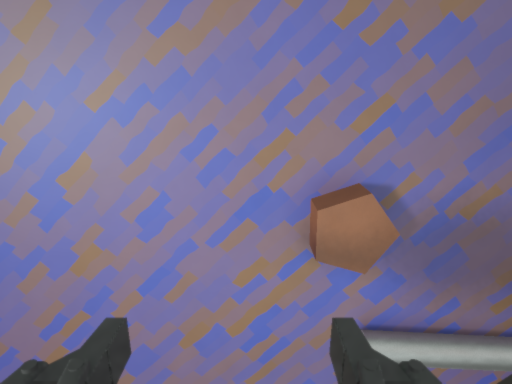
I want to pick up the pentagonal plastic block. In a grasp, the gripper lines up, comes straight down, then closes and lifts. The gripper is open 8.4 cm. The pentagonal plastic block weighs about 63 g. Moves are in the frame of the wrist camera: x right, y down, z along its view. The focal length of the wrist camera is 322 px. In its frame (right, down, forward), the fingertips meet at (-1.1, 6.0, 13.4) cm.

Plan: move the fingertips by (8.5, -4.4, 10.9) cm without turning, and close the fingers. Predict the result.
It's held firmly, and lifts cleanly.
